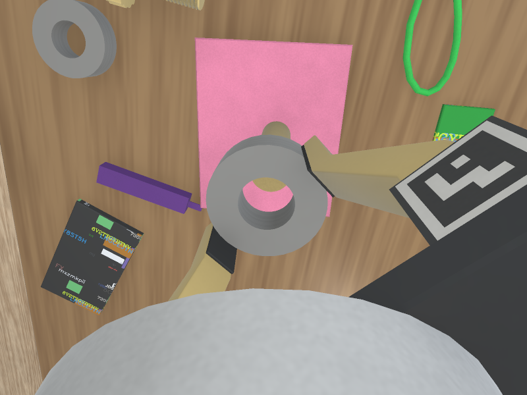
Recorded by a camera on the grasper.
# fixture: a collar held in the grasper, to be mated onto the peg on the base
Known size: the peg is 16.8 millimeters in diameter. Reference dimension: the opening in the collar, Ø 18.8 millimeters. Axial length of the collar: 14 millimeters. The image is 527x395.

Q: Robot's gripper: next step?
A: It's lined up and straight, so slide it straight on.
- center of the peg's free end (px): (270, 172)
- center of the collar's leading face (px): (268, 188)
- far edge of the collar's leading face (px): (261, 235)
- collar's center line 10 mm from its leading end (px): (266, 199)
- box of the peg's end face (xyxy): [250, 153, 291, 191]
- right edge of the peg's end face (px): (290, 175)
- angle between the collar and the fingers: 5°
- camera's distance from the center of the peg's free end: 14.1 cm
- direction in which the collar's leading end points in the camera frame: [0.06, -0.39, 0.92]
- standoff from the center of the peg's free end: 17.5 mm
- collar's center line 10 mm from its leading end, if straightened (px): (266, 199)
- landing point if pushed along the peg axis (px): (270, 172)
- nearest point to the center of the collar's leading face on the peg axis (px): (268, 188)
